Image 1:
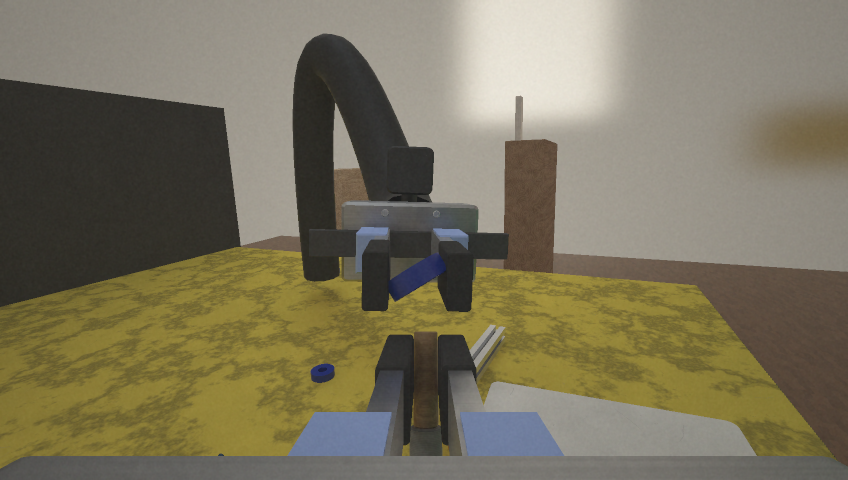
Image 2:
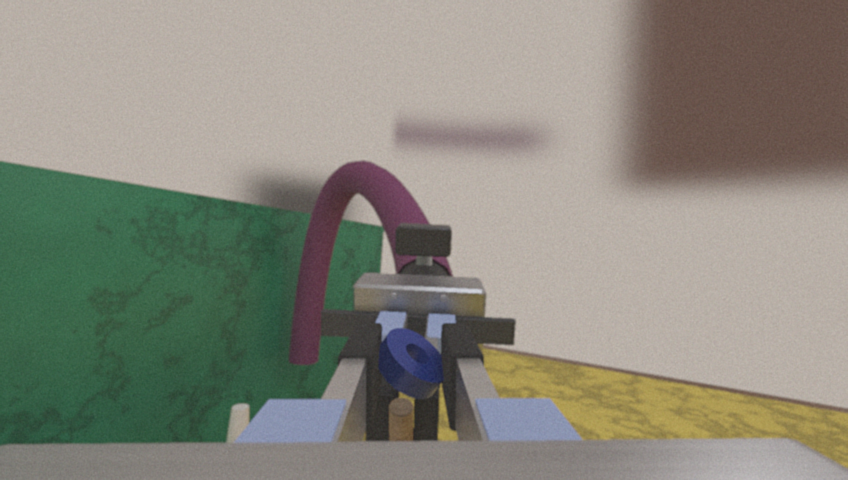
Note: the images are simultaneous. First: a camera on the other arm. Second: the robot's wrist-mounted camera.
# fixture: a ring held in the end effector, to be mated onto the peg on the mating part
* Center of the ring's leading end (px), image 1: [421, 285]
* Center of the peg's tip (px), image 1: [425, 331]
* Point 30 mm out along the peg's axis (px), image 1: [425, 258]
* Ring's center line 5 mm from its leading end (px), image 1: [415, 275]
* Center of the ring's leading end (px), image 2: [405, 370]
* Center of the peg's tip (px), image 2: [401, 406]
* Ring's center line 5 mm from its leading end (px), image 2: [412, 360]
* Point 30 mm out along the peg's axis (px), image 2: [401, 343]
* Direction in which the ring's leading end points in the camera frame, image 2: [-0.54, 0.80, 0.26]
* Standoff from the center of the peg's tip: 18 mm
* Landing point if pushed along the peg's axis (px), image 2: [405, 407]
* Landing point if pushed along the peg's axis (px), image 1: [421, 331]
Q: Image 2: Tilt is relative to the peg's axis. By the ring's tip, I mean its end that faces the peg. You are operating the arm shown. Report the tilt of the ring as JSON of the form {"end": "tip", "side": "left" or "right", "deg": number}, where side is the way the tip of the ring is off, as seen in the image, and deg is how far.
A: {"end": "tip", "side": "left", "deg": 32}
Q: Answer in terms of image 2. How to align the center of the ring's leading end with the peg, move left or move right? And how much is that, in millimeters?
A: Left, 2 mm
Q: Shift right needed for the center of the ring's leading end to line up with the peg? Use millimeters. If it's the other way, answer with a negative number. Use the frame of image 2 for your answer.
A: -2
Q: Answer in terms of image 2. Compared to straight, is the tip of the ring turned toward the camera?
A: Yes
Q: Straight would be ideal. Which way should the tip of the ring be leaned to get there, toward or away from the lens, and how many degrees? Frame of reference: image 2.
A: Away from the lens, 3°
